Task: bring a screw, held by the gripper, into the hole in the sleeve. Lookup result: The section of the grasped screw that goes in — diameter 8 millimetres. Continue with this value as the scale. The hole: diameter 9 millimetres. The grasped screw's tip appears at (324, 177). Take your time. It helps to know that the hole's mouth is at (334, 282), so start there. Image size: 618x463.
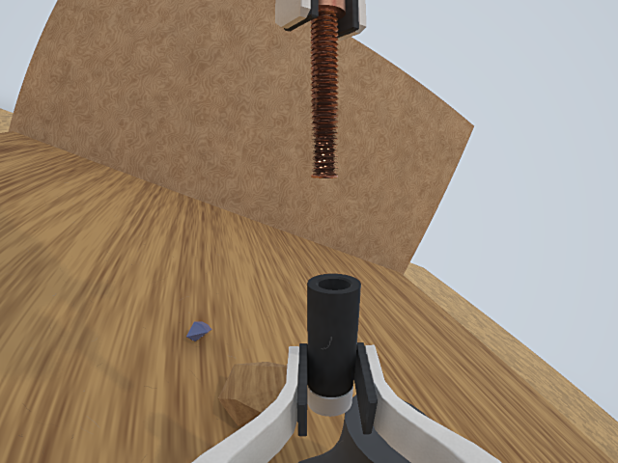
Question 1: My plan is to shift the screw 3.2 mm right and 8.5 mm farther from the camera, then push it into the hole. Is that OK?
Not yet. That move goes the wrong way. Move the screw 3.2 mm right and 8.5 mm closer to the camera. Then guide it straight in.
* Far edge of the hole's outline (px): (334, 277)
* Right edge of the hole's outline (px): (350, 283)
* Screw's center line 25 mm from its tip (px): (324, 89)
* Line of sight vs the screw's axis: 86.1°
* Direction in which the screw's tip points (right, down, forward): [0.00, 0.97, 0.23]
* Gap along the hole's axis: 28.1 mm
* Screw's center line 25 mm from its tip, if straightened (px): (324, 89)
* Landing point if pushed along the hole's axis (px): (323, 272)
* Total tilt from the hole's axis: 0.0°
